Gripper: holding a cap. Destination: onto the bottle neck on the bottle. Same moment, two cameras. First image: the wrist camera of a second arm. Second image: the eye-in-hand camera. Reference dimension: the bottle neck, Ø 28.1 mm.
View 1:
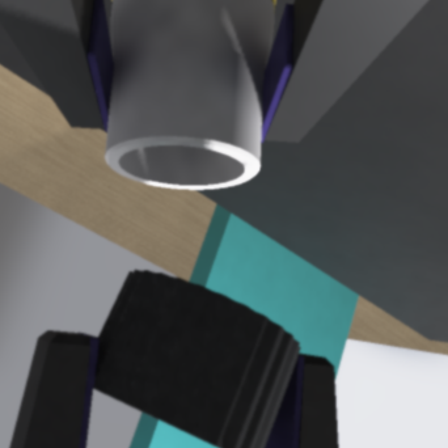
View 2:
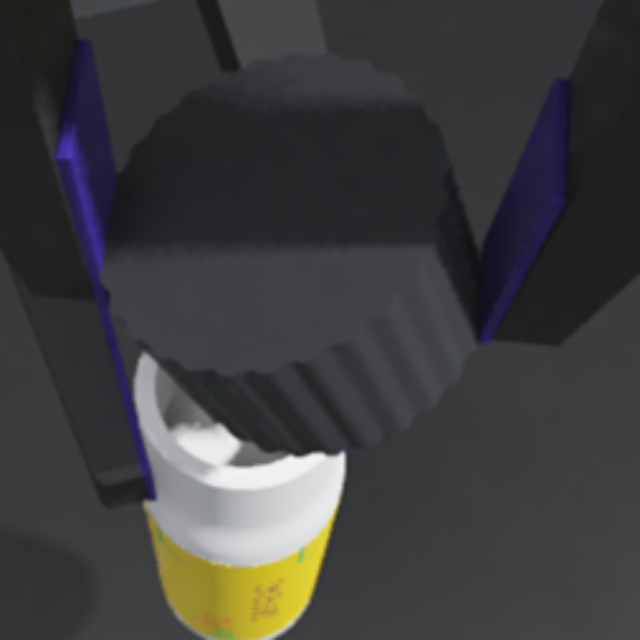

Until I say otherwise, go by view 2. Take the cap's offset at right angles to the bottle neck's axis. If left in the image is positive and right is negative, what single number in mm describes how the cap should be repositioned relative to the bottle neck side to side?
+9 mm

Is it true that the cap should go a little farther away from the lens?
Yes

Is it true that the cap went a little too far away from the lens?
No

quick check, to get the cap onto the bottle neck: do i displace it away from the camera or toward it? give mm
away from the camera, 2 mm

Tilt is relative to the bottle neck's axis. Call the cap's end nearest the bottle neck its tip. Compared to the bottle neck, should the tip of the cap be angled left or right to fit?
Left.

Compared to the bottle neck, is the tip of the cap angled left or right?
Right.

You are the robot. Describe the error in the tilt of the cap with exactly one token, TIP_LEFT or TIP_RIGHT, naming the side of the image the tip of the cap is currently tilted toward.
TIP_RIGHT
